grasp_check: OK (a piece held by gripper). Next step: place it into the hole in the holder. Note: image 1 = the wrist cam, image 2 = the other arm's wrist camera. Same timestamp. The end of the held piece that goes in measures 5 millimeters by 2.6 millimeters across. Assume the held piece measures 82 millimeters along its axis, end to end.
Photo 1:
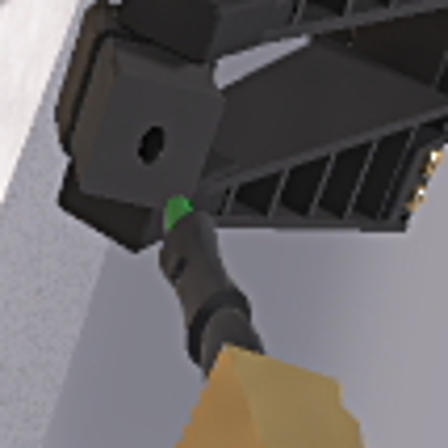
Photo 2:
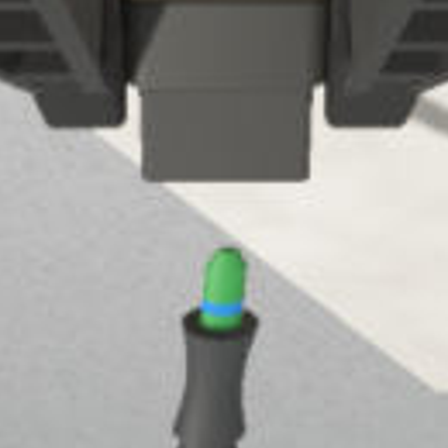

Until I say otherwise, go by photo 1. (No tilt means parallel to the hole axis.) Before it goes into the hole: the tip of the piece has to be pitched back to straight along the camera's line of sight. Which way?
Toward the lens
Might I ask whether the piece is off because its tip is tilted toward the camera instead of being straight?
No
